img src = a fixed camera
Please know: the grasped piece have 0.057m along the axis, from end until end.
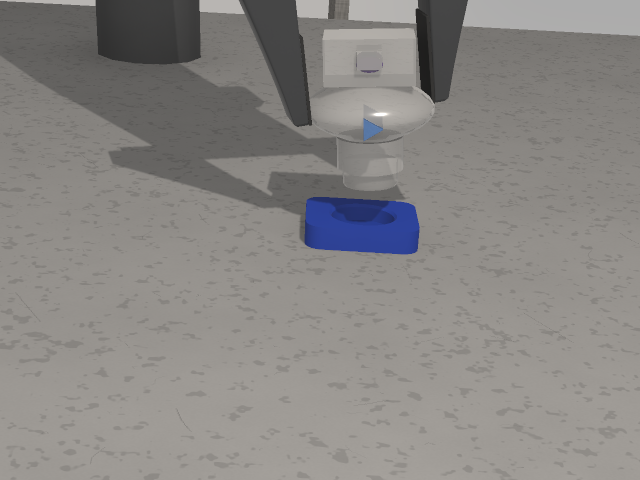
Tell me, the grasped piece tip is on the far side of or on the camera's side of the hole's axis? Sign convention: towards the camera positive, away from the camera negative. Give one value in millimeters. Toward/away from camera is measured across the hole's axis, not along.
-9

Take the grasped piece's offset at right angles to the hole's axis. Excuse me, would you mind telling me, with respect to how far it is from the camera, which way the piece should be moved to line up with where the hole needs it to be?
Nearer the camera

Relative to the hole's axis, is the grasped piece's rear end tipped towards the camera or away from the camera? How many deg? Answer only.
Away, 1 deg

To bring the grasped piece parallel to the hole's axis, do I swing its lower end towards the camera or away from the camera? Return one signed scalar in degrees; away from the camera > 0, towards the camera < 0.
1

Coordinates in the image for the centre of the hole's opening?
[363, 214]

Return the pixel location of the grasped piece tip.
[370, 183]

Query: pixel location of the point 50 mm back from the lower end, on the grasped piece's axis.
[369, 53]

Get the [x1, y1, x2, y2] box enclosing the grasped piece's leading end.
[344, 176, 396, 190]

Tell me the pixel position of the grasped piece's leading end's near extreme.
[369, 190]

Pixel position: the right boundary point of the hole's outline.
[394, 216]

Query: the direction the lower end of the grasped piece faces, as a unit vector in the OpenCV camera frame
[0.02, 0.95, 0.31]

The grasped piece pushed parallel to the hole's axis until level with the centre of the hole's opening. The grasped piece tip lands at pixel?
[368, 207]

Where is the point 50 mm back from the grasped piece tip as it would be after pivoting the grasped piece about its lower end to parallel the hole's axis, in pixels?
[380, 53]
